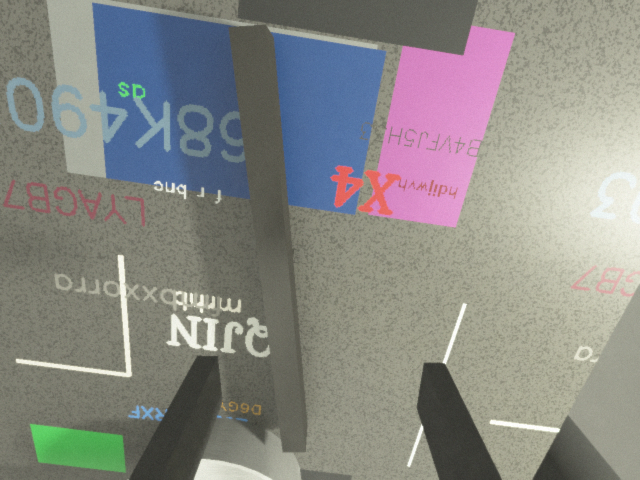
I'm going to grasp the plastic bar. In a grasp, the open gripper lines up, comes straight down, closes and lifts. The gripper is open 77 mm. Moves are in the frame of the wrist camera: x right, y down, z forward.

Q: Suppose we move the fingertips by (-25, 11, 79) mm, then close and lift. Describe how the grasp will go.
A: The fingers miss it, and close on air.
